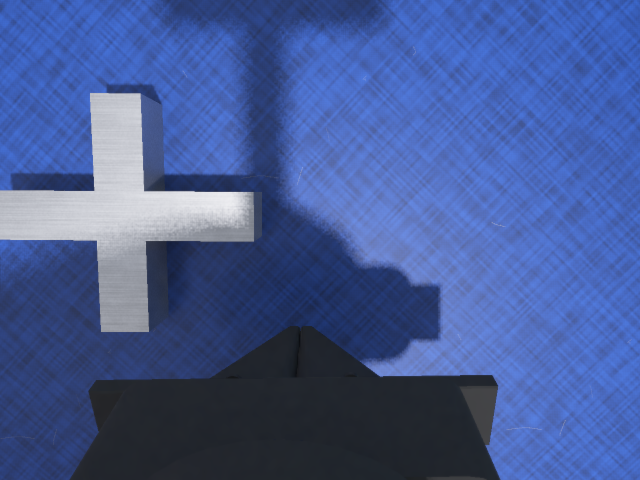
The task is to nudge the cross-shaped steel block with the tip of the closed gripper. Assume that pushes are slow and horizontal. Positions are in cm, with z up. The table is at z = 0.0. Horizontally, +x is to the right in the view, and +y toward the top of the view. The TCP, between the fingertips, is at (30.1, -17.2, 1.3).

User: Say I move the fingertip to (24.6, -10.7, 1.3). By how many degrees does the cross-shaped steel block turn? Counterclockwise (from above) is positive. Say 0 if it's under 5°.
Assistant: 33
